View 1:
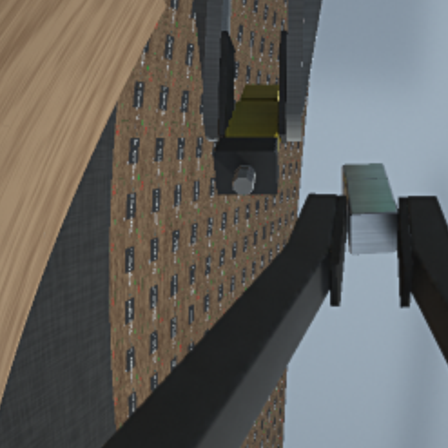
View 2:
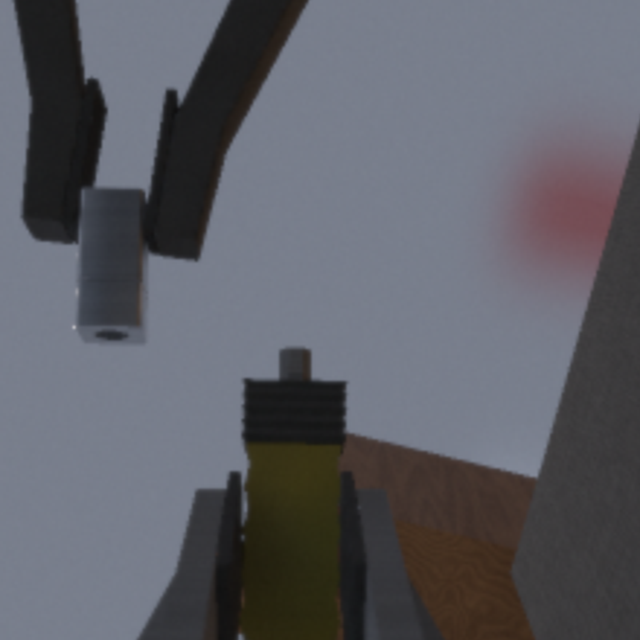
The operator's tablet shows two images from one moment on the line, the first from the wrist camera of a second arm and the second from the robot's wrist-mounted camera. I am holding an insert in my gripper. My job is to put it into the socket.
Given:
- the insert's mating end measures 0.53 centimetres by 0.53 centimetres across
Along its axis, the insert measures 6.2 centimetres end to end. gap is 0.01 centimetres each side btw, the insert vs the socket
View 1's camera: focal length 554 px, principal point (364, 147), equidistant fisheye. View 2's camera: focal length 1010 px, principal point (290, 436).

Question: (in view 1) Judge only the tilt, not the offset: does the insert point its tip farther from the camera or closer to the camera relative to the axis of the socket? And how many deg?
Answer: farther, 2 degrees
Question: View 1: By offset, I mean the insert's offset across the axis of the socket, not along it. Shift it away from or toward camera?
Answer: Toward
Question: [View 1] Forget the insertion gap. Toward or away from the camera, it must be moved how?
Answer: Toward the camera
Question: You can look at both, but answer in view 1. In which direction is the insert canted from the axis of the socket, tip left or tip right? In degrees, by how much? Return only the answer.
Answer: left, 1 degree
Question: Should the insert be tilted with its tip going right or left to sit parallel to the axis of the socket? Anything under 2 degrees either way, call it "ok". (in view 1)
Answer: ok
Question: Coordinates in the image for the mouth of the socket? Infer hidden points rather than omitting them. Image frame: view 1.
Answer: (363, 182)
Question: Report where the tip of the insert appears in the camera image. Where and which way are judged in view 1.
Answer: (242, 186)
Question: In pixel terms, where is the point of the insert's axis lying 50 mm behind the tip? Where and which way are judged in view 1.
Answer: (259, 111)
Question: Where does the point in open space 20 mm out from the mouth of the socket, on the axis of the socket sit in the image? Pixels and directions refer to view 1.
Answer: (355, 150)
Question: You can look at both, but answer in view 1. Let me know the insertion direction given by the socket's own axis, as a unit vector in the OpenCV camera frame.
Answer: [0.10, 0.40, -0.91]
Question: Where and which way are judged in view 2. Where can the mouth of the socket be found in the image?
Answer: (111, 335)
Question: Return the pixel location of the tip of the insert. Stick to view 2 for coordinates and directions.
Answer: (295, 351)
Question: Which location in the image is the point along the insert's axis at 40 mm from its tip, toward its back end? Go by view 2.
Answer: (290, 591)
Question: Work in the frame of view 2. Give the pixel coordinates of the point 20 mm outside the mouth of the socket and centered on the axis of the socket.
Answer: (107, 453)
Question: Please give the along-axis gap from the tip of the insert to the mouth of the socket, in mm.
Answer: 2 mm
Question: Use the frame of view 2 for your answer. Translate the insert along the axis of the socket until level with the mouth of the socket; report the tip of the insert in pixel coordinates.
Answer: (295, 338)
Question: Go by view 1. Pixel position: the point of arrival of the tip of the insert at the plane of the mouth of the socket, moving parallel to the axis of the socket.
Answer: (241, 190)
